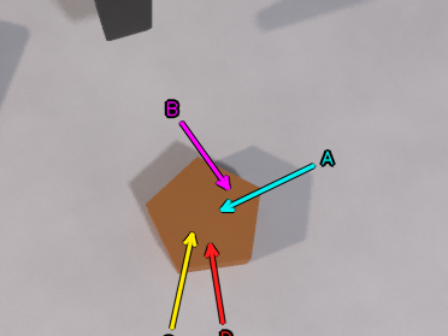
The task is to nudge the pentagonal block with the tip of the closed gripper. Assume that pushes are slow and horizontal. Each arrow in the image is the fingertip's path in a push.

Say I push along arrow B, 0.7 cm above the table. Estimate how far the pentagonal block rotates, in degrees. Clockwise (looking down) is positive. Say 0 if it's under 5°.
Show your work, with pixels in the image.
The push goes from (181, 123) to (227, 187).
In the image, it goes mostly down.
The center of mass is at (205, 218).
The push's line passes right of the center of mass.
Pushing down, right of the center of mass, turns it clockwise.
Answer: 25
